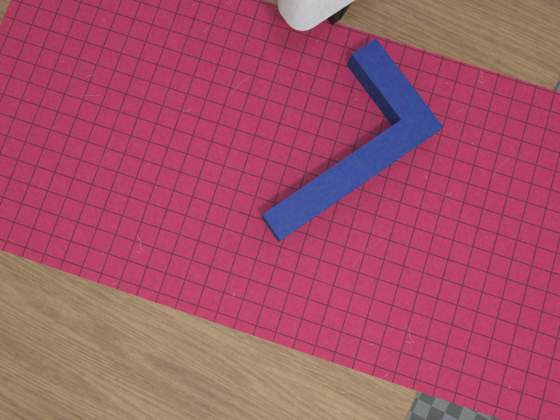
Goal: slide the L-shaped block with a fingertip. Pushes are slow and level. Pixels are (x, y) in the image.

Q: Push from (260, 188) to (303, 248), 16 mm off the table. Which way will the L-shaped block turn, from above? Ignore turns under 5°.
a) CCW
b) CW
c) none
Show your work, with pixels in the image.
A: In the image, it goes mostly down.
The center of mass is at (361, 146).
The push's line passes left of the center of mass.
Pushing down, left of the center of mass, turns it counterclockwise.
Answer: a
